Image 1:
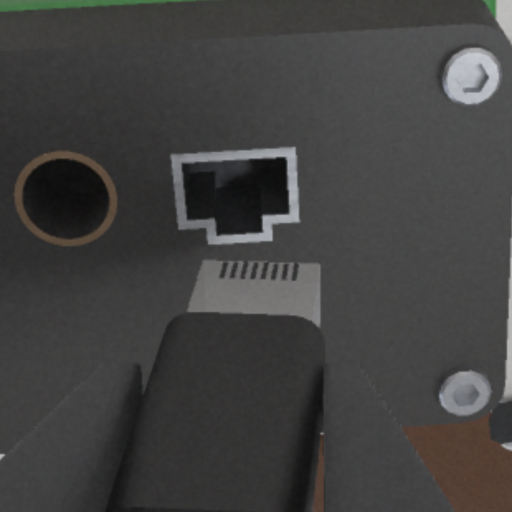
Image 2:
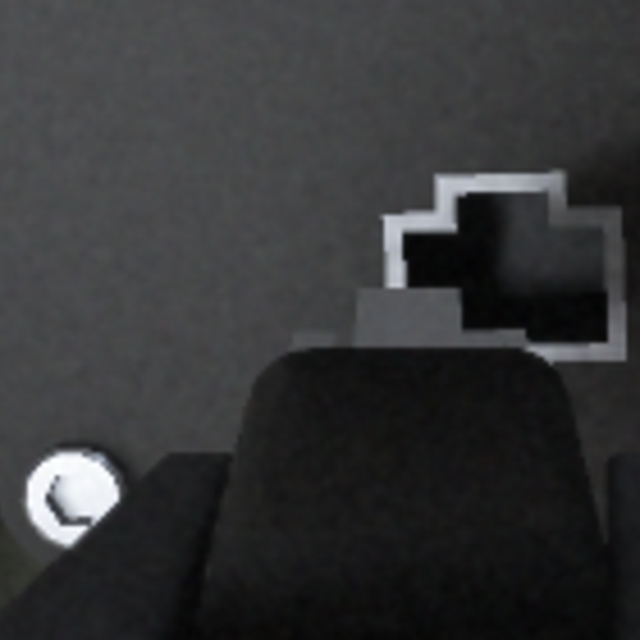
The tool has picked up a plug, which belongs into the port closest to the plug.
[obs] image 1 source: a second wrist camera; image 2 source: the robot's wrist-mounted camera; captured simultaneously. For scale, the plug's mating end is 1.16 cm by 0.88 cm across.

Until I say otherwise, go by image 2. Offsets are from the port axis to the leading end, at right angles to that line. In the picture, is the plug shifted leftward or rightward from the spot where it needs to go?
It's shifted leftward.

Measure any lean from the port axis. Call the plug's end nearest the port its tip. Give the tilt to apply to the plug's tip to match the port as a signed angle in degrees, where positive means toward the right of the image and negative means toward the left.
+7°

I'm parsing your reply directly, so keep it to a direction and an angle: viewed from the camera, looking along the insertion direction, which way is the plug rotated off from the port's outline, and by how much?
clockwise 3°

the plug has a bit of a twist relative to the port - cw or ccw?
cw

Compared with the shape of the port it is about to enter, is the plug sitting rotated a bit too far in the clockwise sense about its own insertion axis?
Yes
